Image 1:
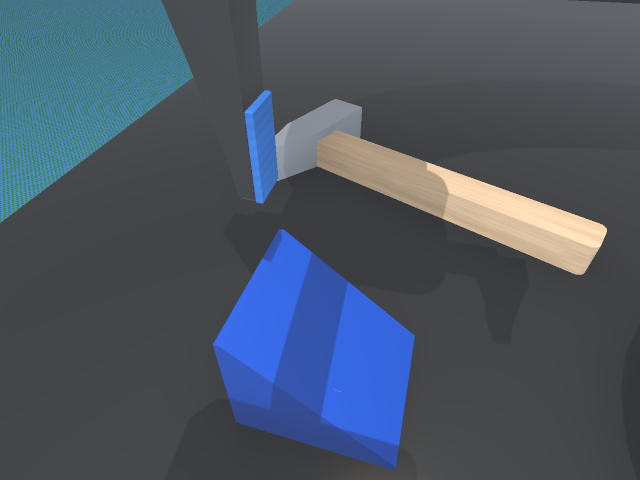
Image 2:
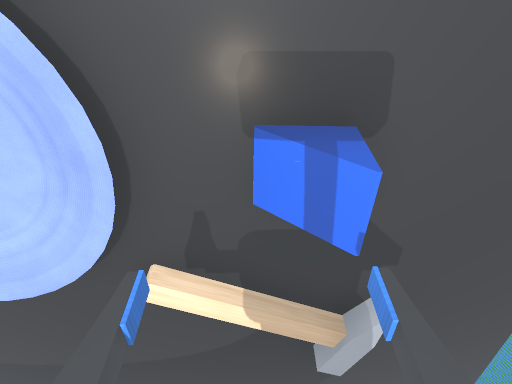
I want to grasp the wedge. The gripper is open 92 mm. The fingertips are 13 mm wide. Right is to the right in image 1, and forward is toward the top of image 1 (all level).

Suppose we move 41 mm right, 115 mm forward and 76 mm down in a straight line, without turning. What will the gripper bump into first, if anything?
The hammer
